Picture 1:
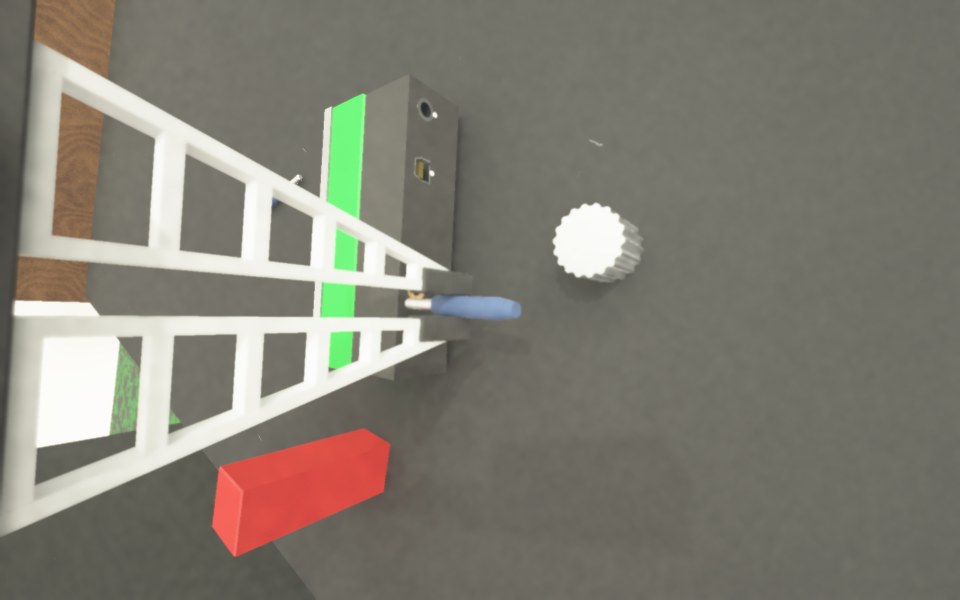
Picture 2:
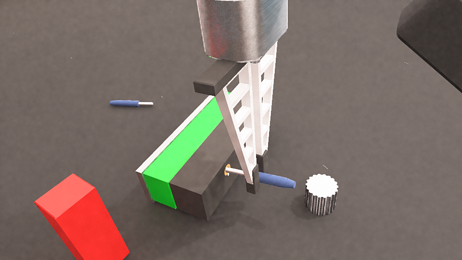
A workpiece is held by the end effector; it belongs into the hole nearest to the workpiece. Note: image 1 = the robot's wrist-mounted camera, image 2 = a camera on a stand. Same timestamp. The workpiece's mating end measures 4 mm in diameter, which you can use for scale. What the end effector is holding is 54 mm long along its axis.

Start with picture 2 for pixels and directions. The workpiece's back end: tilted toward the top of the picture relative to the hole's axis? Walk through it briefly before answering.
Leading end at (226, 169)
50 mm back along its center line: (289, 183)
If it were straight, that would be at (290, 189)
The difference has a component of 5.6 px toward the top of the picture
At about 1.49 px/mm, that's 5.6 / 1.49 = 3.8 mm
Its back end leans asin(3.8 / 50) = 4° that way, so its leading end points toward the bottom of the picture
Answer: Yes
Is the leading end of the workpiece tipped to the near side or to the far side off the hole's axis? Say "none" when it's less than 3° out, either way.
Far side
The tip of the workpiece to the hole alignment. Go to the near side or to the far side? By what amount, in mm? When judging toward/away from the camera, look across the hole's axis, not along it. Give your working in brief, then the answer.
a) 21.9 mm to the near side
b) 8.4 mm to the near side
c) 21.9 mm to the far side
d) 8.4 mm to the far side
Picture 2: leading end at (226, 169), hole at (227, 169)
Picture 1: leading end at (408, 303), hole at (416, 290)
Let g be the gap along the axis, d the offset away from picture 2's camera, and s the offset downward in picture 2
s ≈ 0.2 mm
In picture 2 it looks -0.8 mm out along the axis: 0.92 g + 0.4 d = -0.8
In picture 1 it looks 5.1 mm across the axis (down is positive): -0.59 d + 0.81 s = 5.1
Solving: g = 2.8 mm, d = -8.4 mm
Answer: d
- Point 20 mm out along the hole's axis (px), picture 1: (453, 290)
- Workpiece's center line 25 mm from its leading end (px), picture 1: (451, 306)
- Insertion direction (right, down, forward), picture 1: [-0.80, -0.03, 0.60]
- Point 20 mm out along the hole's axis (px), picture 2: (250, 177)
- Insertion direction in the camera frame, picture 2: [-0.88, -0.23, 0.41]
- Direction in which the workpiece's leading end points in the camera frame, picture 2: [-0.86, -0.13, 0.50]
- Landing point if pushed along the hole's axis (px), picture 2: (223, 168)
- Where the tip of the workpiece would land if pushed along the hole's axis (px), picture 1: (403, 303)
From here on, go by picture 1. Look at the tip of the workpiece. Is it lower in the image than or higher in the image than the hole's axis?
Lower
